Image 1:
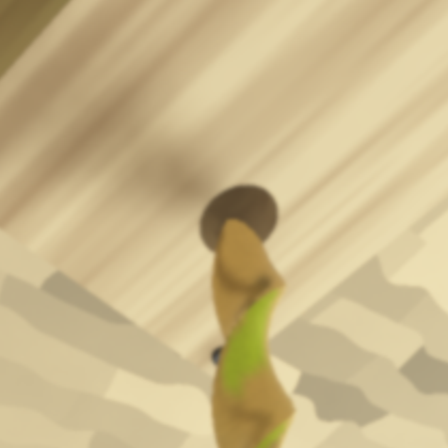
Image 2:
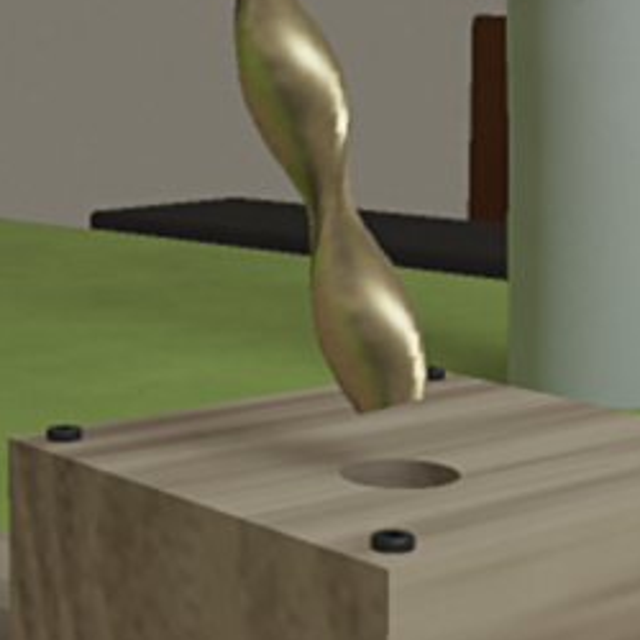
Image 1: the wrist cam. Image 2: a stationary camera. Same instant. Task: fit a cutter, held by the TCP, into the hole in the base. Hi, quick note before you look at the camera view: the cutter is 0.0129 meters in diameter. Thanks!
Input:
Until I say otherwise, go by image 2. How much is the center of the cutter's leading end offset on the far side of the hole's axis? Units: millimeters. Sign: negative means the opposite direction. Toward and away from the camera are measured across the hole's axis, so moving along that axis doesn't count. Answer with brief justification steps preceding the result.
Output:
Image 2: leading end at x=391, y=406, hole at x=400, y=473
Image 1: leading end at x=248, y=250, hole at x=239, y=221
Let g be the gap along the axis, d the offset away from image 2's camera, and s the offset to the right in image 2
s ≈ -1.2 mm
In image 2 it looks 8.3 mm out along the axis: 0.97 g + 0.25 d = 8.3
In image 1 it looks 4.7 mm out along the axis: 0.69 g - 0.65 d + 0.31 s = 4.7
Solving: g = 8.3 mm, d = 1.0 mm
Final answer: +1.0

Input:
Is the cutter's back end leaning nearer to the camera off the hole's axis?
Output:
No

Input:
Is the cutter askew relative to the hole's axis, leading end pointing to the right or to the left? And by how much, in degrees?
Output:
18 deg right
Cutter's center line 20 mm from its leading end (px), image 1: x=250, y=319
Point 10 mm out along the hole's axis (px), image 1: x=256, y=261
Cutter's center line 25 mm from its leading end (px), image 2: x=332, y=214
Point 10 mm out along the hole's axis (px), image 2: x=401, y=394
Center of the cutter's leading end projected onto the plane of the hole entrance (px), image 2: x=390, y=471
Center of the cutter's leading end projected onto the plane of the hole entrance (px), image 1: x=233, y=217

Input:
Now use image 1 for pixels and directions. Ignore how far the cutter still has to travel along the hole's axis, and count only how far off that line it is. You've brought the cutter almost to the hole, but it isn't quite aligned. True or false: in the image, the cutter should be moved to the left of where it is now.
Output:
False

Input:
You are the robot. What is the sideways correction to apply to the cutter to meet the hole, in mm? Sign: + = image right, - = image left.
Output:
+0.6 mm

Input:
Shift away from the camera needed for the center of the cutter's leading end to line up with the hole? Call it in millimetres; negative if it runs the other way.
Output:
+1.5

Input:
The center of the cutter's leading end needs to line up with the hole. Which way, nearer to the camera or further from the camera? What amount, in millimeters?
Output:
1.5 mm further
